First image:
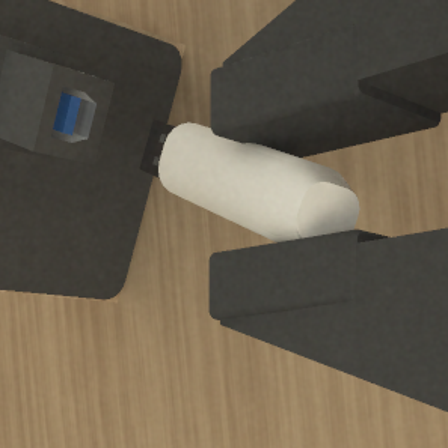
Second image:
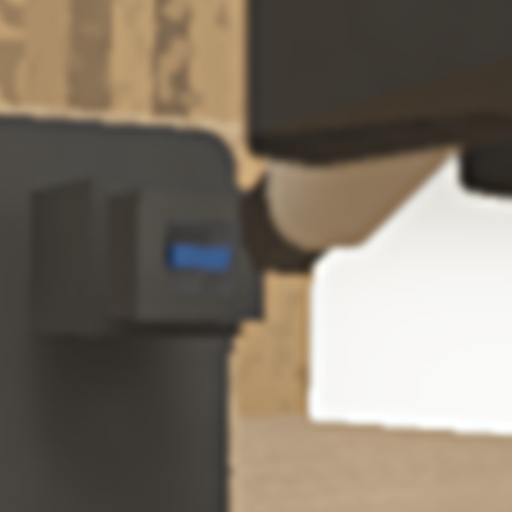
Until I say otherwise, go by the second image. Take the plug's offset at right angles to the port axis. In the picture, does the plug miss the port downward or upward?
It misses upward in the picture.
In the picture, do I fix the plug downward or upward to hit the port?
Fix it downward in the picture.
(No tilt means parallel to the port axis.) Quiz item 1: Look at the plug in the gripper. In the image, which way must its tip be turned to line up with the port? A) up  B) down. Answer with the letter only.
A
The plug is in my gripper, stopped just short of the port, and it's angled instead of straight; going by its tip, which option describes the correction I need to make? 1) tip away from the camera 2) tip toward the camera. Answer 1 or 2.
1
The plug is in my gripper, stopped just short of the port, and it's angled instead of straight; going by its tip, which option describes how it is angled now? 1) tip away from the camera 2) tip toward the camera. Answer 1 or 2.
2
